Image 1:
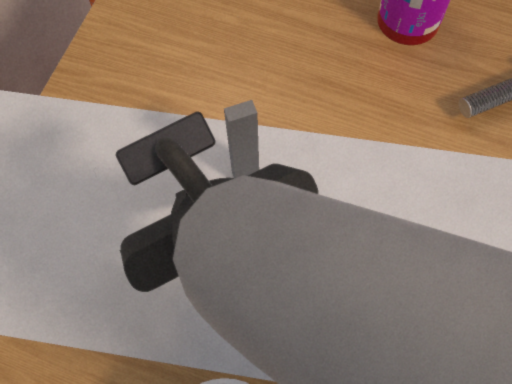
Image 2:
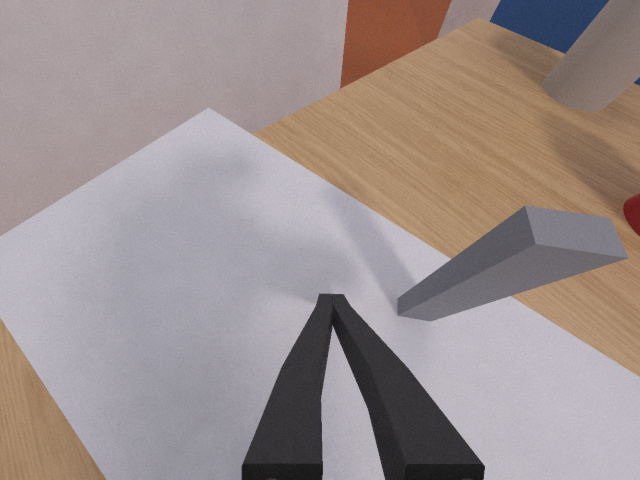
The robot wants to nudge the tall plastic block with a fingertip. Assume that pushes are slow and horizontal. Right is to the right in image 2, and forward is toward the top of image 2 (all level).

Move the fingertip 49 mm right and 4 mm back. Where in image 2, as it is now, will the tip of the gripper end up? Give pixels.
[408, 310]

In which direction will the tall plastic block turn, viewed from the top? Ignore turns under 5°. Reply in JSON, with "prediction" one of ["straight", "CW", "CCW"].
{"prediction": "CCW"}

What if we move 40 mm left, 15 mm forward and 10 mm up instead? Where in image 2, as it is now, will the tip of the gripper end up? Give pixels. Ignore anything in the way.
[266, 276]
